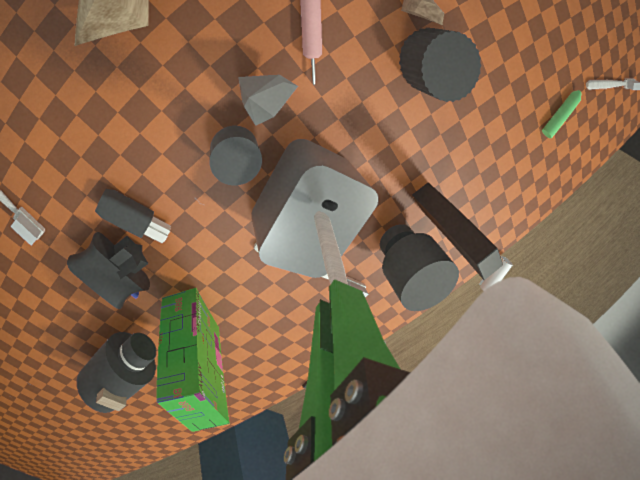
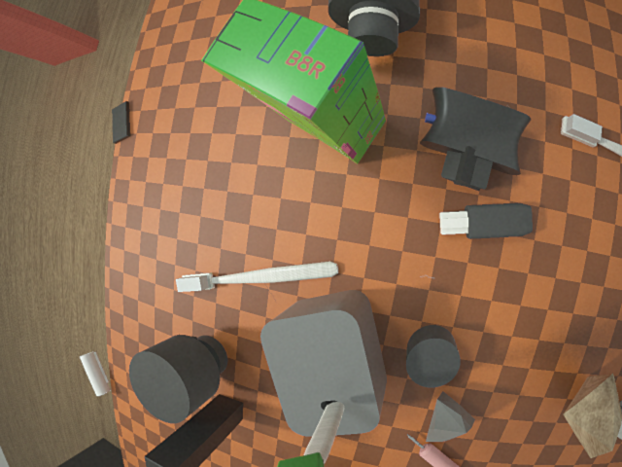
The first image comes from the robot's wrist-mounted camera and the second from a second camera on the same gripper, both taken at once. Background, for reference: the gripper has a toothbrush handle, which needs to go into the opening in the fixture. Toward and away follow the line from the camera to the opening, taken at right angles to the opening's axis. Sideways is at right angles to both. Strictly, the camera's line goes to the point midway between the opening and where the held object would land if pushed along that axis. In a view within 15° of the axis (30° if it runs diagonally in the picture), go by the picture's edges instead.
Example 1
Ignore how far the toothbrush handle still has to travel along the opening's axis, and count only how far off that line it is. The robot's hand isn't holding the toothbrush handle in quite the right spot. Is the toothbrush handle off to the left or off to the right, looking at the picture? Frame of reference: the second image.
It's off to the right.
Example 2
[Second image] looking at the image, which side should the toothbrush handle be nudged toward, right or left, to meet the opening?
left
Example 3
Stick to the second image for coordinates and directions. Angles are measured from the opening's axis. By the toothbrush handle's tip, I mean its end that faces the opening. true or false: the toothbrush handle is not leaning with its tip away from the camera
false
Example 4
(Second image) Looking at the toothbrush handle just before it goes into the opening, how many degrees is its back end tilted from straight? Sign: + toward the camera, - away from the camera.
+7°
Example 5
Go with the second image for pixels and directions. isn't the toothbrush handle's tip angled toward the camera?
no
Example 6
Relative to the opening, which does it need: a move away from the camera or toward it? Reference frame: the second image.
away
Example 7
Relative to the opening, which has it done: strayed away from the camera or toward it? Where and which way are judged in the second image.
toward
